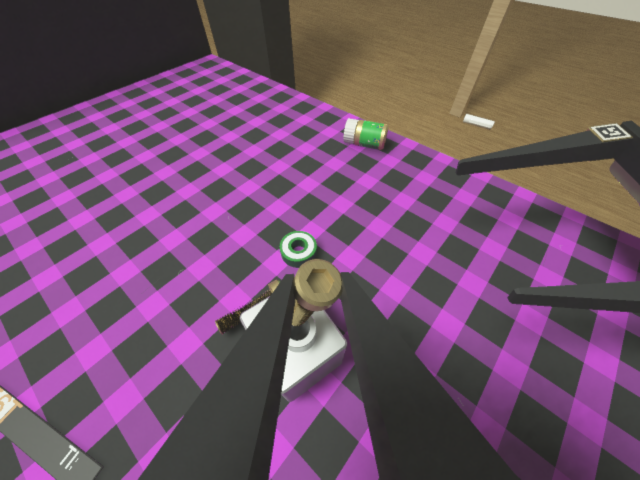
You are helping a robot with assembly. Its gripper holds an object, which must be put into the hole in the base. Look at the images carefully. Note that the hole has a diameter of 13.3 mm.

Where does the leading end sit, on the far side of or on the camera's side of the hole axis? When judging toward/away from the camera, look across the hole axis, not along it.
far side
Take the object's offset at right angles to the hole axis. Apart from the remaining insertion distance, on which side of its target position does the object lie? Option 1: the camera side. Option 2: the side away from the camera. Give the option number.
2
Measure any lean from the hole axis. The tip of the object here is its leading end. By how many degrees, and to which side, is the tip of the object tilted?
12.0° to the left
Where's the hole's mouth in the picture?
(297, 328)
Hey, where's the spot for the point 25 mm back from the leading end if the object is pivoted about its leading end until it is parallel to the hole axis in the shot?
(292, 295)
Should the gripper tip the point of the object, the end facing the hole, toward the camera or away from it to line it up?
Toward the camera
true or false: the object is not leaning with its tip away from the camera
false
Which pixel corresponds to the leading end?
(296, 315)
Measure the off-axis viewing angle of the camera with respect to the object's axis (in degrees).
16.3
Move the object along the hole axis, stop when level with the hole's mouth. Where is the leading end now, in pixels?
(297, 319)
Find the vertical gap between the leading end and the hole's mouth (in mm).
7.2
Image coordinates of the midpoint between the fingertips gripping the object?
(317, 285)
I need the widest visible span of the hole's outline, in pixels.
25
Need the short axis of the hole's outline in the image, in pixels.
23
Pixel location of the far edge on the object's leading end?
(294, 304)
